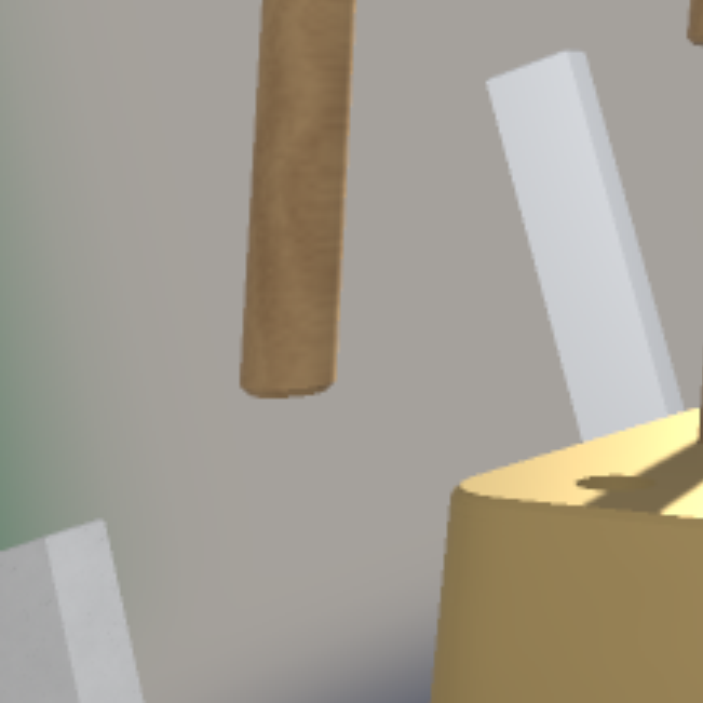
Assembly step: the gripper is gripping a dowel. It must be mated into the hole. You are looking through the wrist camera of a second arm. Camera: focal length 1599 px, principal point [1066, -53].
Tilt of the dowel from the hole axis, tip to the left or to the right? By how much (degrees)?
Right, 3°
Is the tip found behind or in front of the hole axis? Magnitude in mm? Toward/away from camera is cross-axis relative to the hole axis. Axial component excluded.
In front, 10.3 mm
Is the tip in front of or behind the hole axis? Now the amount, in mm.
In front, 10.3 mm
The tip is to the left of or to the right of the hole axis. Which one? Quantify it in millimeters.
Left, 22.0 mm
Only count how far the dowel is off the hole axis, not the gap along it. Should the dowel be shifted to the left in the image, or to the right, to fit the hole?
It should be shifted to the right.
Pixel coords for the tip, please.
[287, 392]
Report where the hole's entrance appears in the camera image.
[616, 482]
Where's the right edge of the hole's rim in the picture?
[656, 482]
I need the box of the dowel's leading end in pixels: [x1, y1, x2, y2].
[249, 386, 325, 398]
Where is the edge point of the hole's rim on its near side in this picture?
[618, 491]
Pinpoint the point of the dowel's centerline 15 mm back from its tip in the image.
[300, 158]
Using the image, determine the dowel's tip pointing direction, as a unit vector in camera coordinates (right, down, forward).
[-0.01, 0.99, -0.11]
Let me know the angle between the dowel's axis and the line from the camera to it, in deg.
81°
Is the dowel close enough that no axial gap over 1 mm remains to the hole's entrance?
No
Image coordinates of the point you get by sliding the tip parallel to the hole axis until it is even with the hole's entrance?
[273, 520]
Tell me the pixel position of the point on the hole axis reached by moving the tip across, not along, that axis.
[625, 373]
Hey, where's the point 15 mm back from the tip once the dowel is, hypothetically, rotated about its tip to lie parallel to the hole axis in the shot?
[314, 159]
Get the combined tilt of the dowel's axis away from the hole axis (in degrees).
3°
